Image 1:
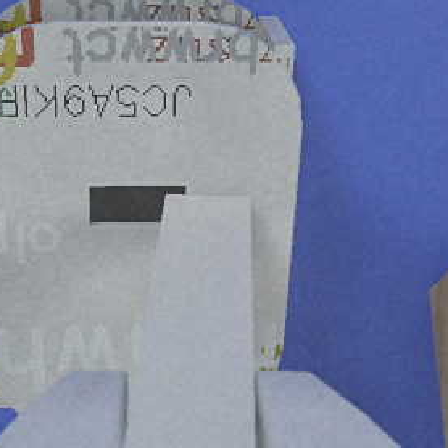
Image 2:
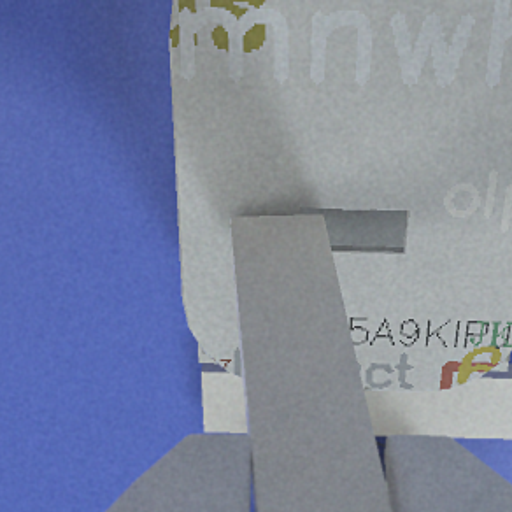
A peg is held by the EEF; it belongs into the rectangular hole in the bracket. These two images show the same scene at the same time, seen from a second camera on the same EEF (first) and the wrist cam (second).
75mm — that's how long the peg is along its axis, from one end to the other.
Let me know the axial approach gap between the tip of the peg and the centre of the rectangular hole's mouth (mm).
0.9 mm
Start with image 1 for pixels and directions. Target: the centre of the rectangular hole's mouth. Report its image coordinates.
(137, 206)
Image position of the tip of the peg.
(207, 209)
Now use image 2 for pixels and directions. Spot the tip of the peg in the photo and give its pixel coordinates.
(276, 230)
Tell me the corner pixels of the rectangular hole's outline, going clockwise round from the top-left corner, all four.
(301, 208), (407, 211), (404, 253), (300, 250)
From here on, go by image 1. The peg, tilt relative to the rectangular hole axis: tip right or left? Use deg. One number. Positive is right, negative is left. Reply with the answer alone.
+6.2
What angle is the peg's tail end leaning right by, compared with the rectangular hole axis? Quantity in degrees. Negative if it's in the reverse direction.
-6.2
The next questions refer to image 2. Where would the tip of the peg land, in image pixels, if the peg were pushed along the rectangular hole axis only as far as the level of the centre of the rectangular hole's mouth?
(276, 227)
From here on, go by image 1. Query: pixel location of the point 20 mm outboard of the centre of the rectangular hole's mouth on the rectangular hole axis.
(141, 260)
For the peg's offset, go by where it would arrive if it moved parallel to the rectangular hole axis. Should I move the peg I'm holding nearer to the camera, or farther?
I should move it nearer.
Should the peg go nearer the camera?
Yes
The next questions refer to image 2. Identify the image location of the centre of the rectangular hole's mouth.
(353, 231)
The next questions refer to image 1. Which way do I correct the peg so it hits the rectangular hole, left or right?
left
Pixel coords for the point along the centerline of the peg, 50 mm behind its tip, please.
(195, 368)
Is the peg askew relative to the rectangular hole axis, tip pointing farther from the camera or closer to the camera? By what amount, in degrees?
Farther, 1.3°
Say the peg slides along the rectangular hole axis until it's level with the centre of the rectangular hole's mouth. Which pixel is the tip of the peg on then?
(206, 207)
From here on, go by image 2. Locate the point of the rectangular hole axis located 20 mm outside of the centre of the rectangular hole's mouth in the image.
(355, 302)
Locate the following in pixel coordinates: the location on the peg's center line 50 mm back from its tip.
(310, 444)
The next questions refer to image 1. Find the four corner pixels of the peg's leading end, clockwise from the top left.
(165, 194), (250, 197), (248, 225), (165, 222)
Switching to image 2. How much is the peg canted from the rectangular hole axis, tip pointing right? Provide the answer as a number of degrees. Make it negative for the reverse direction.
-6.3
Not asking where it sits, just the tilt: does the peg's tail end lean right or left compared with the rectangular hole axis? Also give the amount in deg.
Right, 6.3°
